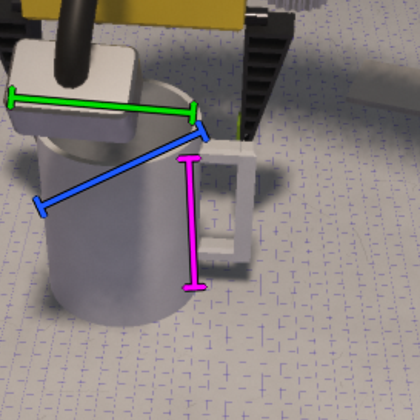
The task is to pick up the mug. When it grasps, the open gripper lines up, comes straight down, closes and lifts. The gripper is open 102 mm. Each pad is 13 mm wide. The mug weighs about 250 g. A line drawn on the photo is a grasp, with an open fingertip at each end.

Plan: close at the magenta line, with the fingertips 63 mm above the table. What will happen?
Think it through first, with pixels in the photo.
Open fingertips: (188, 158) and (194, 287)
Way in: a finger hits the mug at (181, 96).
Answer: A finger hits the mug on the way in.
